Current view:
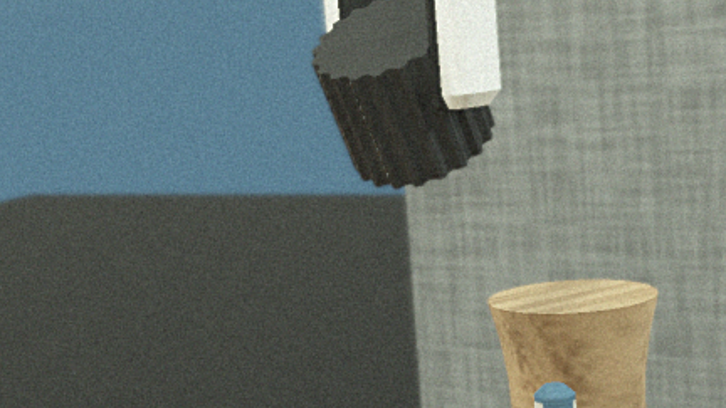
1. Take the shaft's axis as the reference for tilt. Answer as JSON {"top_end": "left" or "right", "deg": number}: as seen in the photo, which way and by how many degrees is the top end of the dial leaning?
{"top_end": "left", "deg": 13}
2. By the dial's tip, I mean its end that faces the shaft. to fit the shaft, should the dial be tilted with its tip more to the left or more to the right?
left
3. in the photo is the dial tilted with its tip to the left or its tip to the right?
right
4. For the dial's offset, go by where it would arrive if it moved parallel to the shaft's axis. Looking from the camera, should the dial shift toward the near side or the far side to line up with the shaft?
Near side
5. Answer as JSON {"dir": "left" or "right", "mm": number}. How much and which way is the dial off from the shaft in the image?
{"dir": "left", "mm": 15.2}
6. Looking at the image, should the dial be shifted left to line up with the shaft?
No
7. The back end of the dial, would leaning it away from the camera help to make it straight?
Yes
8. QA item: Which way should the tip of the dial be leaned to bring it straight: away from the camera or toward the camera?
The tip should be leaned 27° toward the camera.
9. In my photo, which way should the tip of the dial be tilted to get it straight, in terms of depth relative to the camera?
Toward the camera
